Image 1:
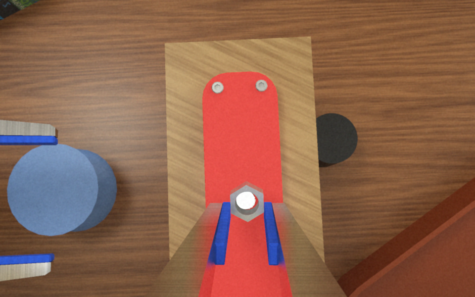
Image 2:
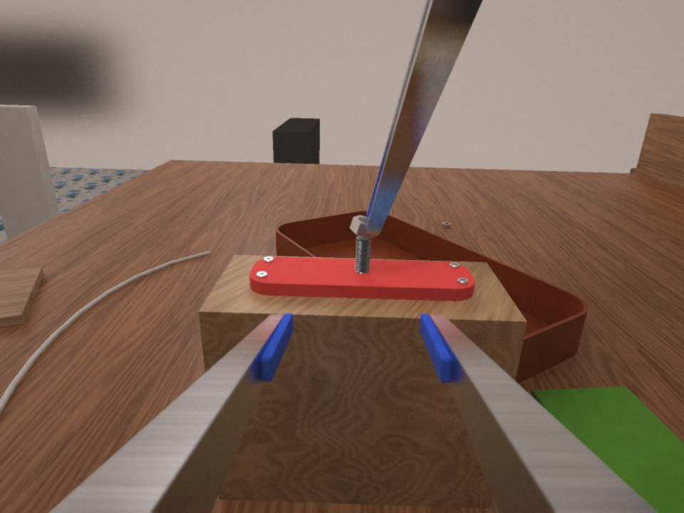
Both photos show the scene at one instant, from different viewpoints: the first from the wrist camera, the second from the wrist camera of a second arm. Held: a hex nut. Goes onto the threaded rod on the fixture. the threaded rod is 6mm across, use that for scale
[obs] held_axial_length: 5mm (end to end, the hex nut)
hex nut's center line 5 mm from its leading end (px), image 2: (366, 221)
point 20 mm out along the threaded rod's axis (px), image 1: (245, 200)
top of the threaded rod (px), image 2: (363, 237)
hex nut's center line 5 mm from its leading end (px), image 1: (247, 203)
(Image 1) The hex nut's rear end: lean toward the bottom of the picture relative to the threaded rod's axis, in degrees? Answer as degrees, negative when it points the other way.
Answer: 16
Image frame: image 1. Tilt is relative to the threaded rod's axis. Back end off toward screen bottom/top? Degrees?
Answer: Toward screen bottom, 16°
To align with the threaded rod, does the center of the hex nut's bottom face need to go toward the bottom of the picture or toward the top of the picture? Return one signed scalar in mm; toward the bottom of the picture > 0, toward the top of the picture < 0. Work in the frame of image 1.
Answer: 0.4
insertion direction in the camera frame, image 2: [-0.03, 0.93, 0.38]
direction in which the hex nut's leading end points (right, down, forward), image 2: [-0.30, 0.88, 0.38]
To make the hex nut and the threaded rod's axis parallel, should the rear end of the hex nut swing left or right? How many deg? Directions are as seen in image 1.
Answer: 0 degrees
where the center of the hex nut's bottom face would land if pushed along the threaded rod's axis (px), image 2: (362, 236)
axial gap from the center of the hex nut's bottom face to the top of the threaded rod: 1.6 mm
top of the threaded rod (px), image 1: (245, 199)
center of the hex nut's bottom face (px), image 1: (247, 198)
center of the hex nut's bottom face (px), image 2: (362, 232)
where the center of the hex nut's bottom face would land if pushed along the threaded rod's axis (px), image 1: (247, 198)
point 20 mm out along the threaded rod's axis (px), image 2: (365, 186)
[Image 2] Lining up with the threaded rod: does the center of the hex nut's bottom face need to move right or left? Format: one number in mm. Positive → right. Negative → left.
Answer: 0.4
